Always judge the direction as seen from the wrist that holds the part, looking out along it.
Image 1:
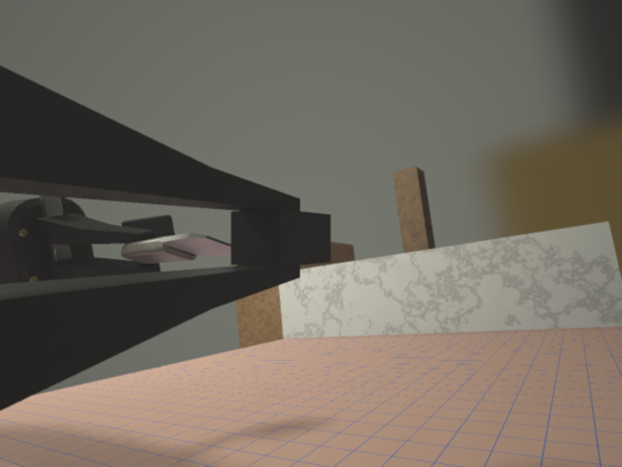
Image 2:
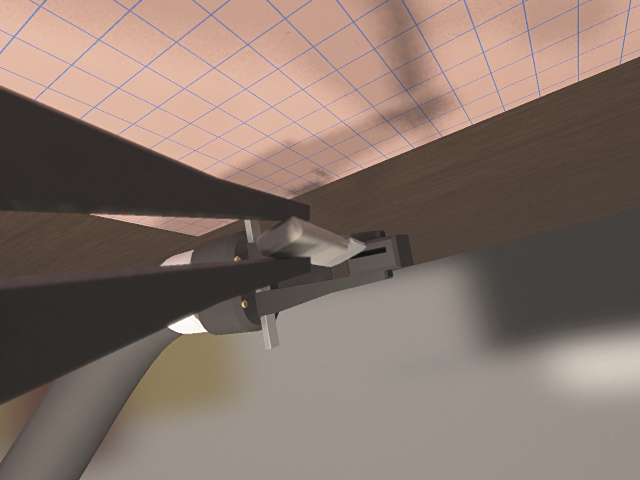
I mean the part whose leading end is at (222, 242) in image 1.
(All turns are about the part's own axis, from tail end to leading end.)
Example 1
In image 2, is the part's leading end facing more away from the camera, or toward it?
away

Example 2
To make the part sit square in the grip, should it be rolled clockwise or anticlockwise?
clockwise

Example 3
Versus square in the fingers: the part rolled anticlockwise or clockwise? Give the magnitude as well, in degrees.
anticlockwise, 29°
